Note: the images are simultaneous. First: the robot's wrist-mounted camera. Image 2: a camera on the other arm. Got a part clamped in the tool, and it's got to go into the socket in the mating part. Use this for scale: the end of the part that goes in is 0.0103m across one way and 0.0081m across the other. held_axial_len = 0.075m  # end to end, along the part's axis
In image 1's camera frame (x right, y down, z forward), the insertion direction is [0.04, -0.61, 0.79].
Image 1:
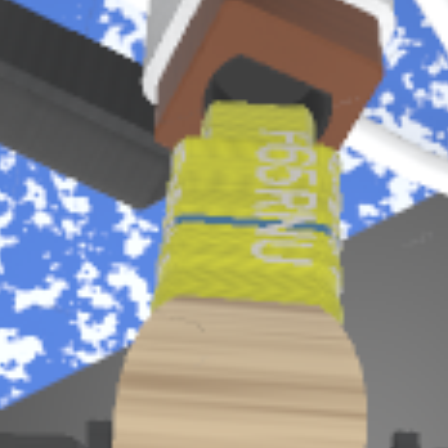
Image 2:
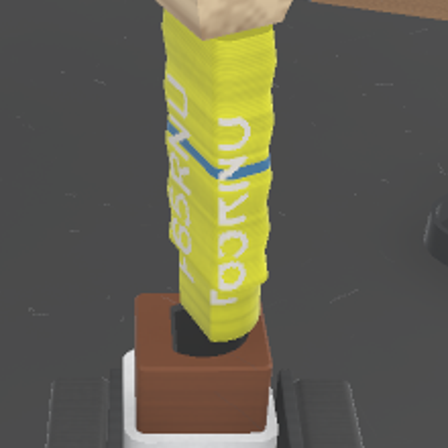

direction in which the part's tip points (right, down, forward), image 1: [0.07, -0.55, 0.83]
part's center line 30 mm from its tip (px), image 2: [217, 88]
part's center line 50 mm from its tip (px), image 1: [238, 434]

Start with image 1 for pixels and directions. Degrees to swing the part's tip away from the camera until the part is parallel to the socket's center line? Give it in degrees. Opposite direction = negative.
-4

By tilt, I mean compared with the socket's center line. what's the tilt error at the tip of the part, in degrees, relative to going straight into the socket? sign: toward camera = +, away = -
-4°
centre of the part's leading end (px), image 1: [258, 132]
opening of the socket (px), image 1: [267, 106]
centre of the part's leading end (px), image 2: [216, 315]

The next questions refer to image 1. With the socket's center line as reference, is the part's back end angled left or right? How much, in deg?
left, 2 degrees

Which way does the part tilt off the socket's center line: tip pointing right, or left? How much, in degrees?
right, 2 degrees

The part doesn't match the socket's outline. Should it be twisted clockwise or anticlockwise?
clockwise

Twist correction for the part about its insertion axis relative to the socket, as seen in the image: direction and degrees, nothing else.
clockwise 23°
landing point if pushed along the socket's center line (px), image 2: [216, 328]

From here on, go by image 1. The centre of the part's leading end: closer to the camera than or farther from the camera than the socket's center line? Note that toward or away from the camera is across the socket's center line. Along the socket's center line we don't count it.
farther
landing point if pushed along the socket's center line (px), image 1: [258, 122]
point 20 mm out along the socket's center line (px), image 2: [208, 182]
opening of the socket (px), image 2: [201, 328]

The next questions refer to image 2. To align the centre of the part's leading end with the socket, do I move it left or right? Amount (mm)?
left, 1.8 mm

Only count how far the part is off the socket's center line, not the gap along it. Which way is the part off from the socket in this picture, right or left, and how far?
Right, 1.8 mm
